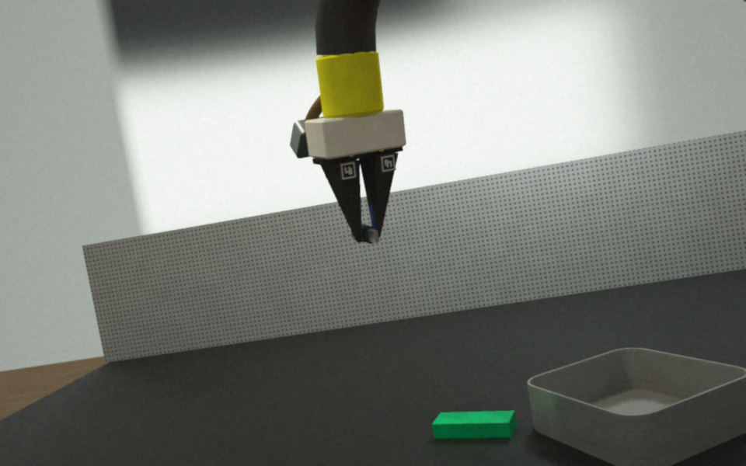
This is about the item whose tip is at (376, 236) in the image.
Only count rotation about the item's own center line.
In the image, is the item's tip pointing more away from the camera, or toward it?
toward
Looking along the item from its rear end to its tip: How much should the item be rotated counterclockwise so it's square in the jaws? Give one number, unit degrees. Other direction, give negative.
4
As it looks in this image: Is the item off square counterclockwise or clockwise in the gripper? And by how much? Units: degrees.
counterclockwise, 4°
